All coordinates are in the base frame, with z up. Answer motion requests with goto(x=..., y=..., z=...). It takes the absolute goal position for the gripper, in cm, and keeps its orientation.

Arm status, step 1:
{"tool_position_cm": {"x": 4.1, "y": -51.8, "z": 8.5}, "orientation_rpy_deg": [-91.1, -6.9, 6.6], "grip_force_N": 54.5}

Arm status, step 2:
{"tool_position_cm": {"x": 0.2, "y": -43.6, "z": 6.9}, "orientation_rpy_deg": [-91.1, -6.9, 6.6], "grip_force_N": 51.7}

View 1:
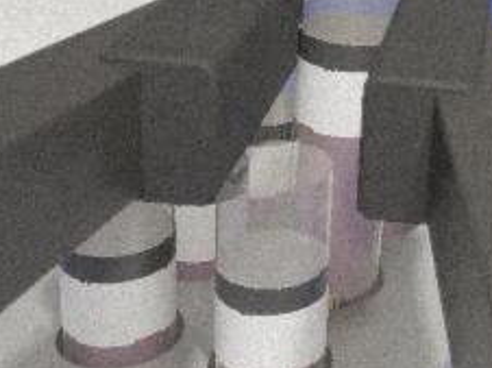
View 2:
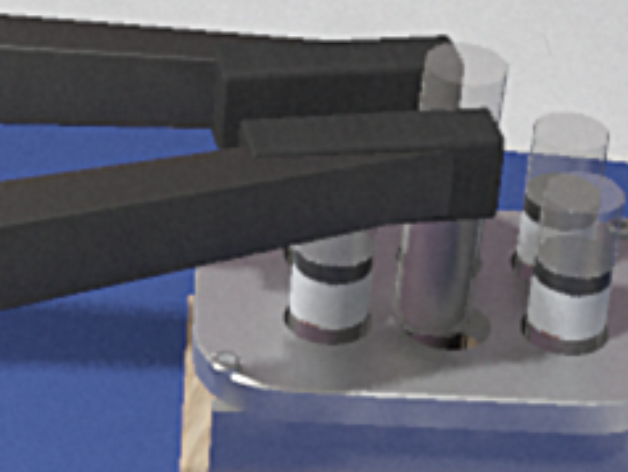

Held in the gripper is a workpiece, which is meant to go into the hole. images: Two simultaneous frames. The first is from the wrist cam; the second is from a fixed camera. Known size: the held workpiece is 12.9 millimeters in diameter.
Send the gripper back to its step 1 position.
goto(x=4.1, y=-51.8, z=8.5)
